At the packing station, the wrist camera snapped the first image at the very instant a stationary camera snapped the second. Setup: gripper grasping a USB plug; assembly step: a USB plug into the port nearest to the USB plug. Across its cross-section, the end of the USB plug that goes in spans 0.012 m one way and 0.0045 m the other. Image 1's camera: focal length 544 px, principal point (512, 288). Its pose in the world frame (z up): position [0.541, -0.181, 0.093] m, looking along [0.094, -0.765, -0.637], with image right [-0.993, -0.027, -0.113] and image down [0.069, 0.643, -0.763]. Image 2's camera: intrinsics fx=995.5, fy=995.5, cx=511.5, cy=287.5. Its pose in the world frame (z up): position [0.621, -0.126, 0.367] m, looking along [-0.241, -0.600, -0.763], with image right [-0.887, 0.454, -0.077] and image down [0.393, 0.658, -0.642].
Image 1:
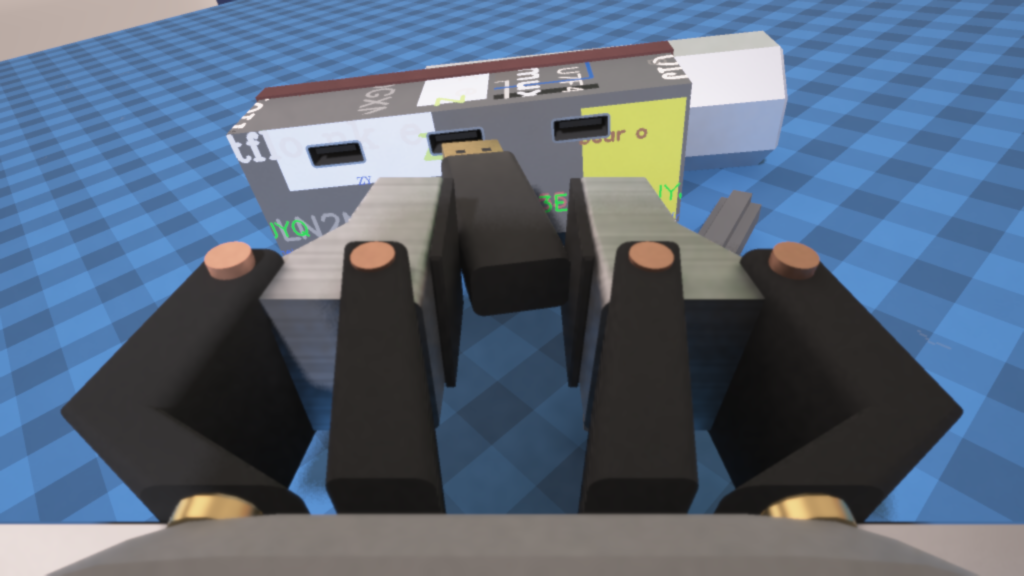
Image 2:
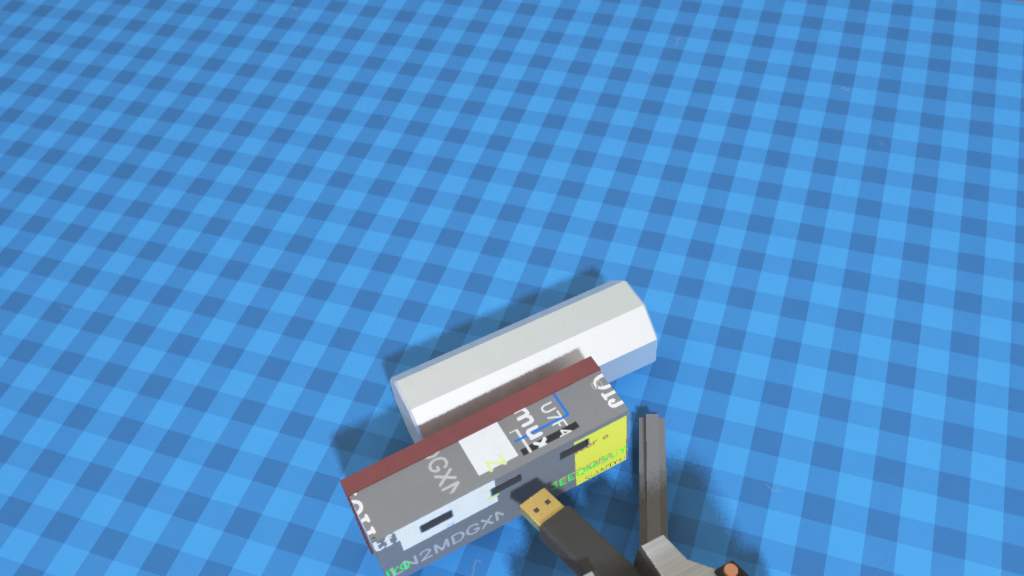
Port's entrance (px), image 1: (456, 141)
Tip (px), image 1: (470, 151)
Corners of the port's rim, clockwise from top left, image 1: (428, 134), (481, 128), (484, 148), (432, 153)
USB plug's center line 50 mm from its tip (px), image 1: (519, 280)
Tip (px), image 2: (531, 499)
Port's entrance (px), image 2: (506, 484)
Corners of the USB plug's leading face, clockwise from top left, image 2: (518, 505), (544, 487), (544, 494), (519, 512)
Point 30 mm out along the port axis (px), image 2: (547, 550)
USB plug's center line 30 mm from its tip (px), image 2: (588, 554)
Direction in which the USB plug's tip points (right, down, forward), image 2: [-0.64, -0.51, 0.57]
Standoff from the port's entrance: 11.4 mm
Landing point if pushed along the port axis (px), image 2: (516, 475)
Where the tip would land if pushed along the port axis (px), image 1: (473, 128)

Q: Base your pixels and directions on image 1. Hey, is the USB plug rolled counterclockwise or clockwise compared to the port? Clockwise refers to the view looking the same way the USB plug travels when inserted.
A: Clockwise

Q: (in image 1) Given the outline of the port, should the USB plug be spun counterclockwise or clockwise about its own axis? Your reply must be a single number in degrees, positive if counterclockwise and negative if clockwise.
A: 6

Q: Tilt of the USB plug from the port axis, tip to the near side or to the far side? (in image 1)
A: Far side

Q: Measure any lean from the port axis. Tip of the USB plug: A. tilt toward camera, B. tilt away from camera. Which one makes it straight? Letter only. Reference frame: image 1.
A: A

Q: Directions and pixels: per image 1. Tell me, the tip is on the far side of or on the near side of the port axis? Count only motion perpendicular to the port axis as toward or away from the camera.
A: Near side

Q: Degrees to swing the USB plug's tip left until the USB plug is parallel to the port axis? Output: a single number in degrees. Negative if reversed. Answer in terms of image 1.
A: -10

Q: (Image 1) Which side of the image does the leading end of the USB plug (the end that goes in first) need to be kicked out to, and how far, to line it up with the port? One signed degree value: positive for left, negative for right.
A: -10°
